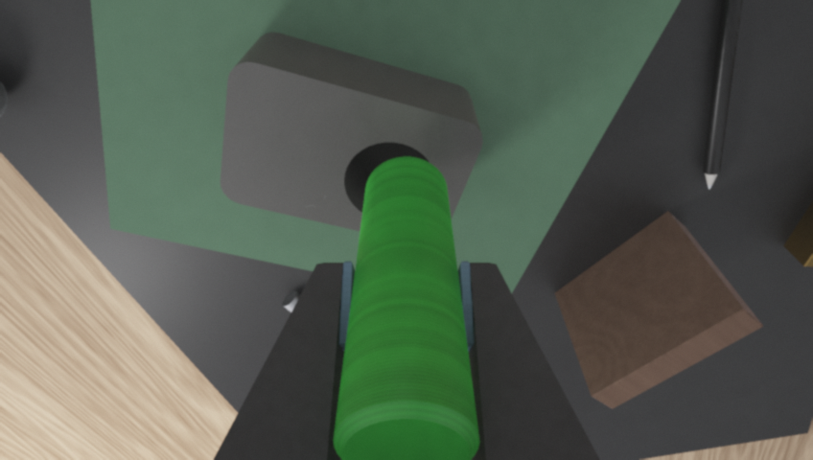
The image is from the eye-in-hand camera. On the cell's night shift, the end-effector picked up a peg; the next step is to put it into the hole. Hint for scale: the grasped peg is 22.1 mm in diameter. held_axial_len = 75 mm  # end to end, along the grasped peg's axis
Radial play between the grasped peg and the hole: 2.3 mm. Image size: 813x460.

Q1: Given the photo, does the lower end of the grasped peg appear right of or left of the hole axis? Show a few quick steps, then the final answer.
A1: Tip at [406, 190], hole at [390, 183]
Gap along the axis ≈ 9.3 mm
Pushed straight in, it lands at [406, 172]
Its miss has a component of 16.1 px right
Scale that way ≈ 3.45 px/mm
Offset = 16.1 / 3.45 = 4.7 mm
So: right
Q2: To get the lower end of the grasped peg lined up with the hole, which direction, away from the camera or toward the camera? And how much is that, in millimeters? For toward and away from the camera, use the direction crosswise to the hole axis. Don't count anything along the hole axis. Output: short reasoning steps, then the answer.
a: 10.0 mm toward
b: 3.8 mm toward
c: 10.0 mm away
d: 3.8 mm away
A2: Tip at [406, 190], hole at [390, 183]
Gap along the axis ≈ 9.3 mm
Pushed straight in, it lands at [406, 172]
Its miss has a component of 11.4 px toward the camera
Scale that way ≈ 2.99 px/mm
Offset = 11.4 / 2.99 = 3.8 mm
So: d
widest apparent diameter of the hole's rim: 91 px
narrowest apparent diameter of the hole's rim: 78 px
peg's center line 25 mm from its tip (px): [406, 247]
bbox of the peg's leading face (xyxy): [372, 159, 440, 218]
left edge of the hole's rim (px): [344, 182]
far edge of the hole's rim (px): [389, 221]
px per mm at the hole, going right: 3.4
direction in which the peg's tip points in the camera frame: [0.00, -0.59, 0.80]
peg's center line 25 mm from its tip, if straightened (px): [406, 247]
